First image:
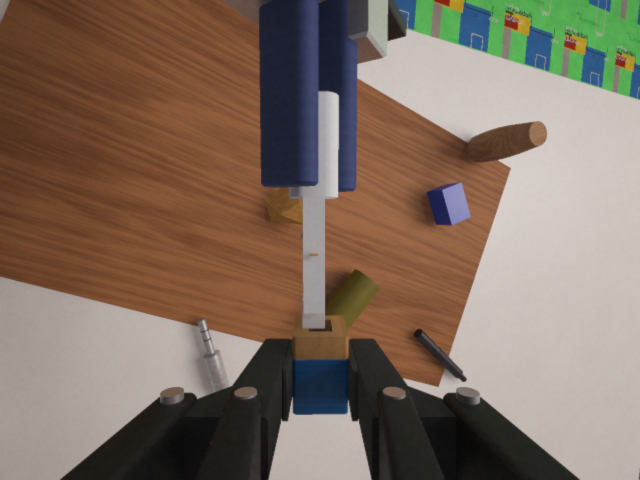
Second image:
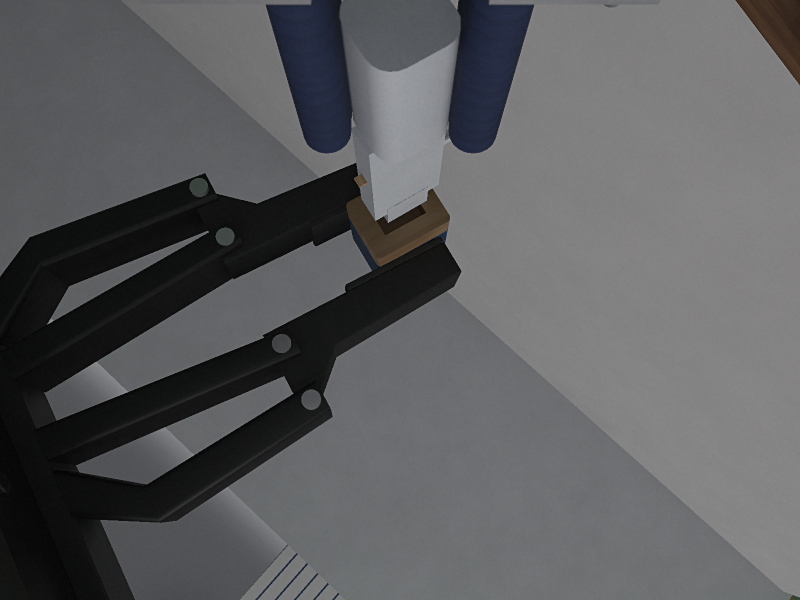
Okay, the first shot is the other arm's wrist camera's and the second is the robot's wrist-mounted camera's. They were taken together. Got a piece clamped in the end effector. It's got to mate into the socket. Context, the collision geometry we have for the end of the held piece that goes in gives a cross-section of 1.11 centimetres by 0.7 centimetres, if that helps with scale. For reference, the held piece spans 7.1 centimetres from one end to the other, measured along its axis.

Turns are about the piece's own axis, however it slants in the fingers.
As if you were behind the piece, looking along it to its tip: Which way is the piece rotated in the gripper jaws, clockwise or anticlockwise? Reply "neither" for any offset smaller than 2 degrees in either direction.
anticlockwise
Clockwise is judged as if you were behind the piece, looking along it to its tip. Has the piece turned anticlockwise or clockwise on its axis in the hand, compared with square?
anticlockwise
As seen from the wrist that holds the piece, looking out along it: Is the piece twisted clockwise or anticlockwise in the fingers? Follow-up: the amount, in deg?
anticlockwise, 31.4 degrees
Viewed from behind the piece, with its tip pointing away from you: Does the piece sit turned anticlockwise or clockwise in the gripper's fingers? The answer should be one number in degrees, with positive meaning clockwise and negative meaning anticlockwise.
-31.4
